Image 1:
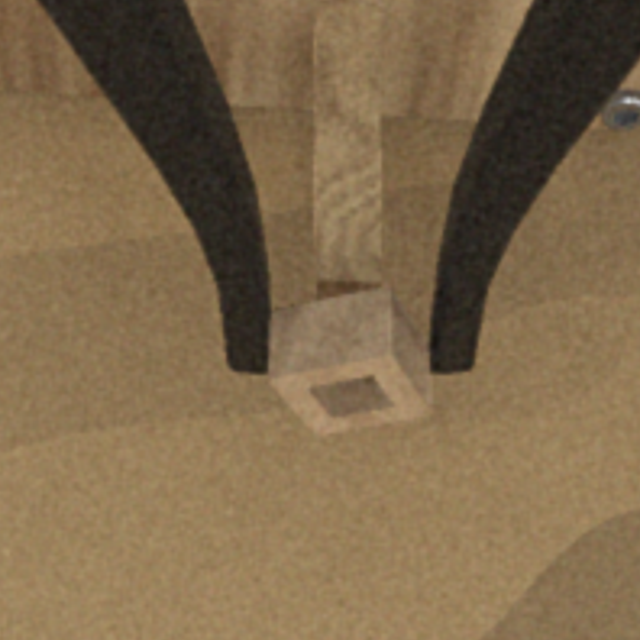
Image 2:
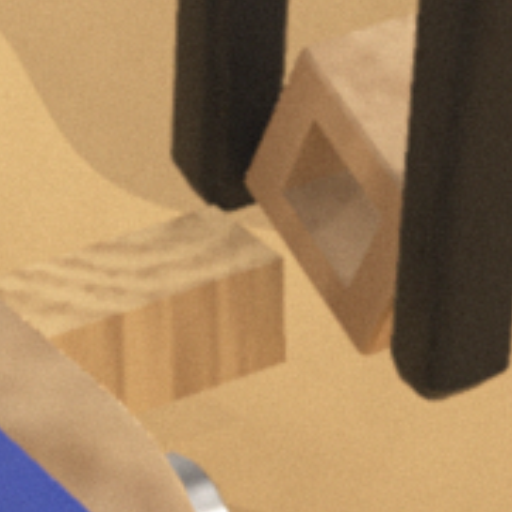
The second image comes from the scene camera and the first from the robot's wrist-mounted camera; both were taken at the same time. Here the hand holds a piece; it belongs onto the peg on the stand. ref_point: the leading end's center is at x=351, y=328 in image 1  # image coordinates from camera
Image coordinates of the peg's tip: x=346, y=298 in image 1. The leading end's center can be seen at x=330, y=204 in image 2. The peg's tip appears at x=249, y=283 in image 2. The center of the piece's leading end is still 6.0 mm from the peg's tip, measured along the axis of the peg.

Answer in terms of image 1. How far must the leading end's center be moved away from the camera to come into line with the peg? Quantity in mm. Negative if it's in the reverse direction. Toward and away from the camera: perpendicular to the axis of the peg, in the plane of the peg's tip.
+3.5

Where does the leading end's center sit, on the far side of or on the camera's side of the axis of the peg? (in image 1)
Camera's side

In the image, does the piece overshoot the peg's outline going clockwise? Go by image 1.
No.

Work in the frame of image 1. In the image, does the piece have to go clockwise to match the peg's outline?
Yes.

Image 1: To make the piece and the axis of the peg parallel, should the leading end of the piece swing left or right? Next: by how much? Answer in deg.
0°

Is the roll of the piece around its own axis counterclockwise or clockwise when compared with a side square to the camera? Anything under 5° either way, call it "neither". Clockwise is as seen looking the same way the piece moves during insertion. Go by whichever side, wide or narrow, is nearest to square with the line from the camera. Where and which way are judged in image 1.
Counterclockwise

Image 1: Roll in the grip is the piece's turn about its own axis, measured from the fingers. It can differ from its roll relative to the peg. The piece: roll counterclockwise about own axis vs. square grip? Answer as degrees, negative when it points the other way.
+22

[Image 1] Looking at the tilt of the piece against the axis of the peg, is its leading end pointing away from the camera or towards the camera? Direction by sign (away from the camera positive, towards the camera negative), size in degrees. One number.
0
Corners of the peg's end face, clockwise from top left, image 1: x=318, y=279, x=382, y=283, x=374, y=316, x=312, y=313
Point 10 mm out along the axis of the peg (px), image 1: x=347, y=375
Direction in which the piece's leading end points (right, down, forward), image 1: [0.00, -0.95, 0.30]
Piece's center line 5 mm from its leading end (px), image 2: x=399, y=181
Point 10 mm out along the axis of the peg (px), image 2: x=386, y=236
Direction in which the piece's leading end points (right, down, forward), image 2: [-0.91, 0.24, -0.35]
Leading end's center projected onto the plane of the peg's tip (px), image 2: x=247, y=232
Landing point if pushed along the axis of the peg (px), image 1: x=351, y=282

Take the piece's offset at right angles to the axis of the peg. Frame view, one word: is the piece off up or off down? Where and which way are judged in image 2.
up
